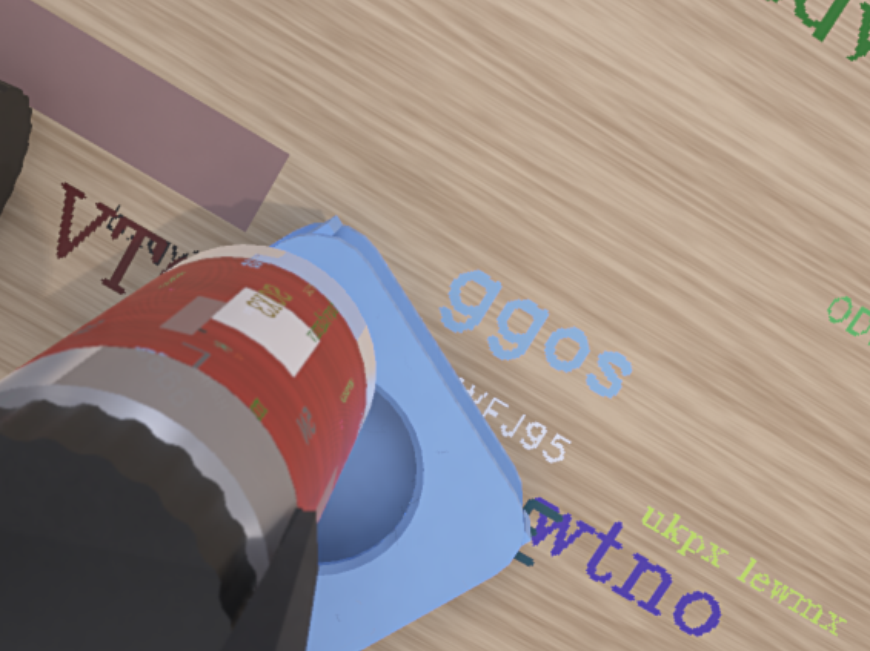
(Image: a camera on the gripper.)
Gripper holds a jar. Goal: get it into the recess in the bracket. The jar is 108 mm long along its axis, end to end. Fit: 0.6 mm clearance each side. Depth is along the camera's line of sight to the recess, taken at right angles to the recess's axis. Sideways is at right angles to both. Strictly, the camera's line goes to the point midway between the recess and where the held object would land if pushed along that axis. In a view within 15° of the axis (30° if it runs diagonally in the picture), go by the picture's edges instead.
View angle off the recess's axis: 23 degrees
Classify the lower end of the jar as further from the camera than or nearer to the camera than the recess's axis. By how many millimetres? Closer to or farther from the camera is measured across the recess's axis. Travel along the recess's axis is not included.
32.5 mm nearer
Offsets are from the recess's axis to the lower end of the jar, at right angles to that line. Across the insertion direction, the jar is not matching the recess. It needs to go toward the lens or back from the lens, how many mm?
Back from the lens, 32.5 mm.
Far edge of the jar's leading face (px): (201, 455)
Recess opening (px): (310, 471)
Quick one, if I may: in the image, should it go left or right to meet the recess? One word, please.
right
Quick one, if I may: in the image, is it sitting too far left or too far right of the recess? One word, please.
left
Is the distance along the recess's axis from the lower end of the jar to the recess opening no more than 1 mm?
No
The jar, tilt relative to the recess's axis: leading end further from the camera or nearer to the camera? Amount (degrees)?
2 degrees nearer
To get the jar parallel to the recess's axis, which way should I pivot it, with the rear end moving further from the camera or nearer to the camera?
Nearer
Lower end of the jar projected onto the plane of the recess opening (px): (290, 317)
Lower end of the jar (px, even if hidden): (254, 364)
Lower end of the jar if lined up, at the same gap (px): (278, 541)
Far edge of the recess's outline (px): (260, 555)
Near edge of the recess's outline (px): (362, 384)
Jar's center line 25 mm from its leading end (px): (220, 403)
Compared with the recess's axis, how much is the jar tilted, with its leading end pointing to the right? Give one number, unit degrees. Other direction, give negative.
+1
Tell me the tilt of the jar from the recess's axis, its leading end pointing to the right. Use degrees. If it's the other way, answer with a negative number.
+1
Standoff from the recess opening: 42.4 mm
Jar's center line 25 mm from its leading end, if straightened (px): (225, 400)
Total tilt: 3 degrees
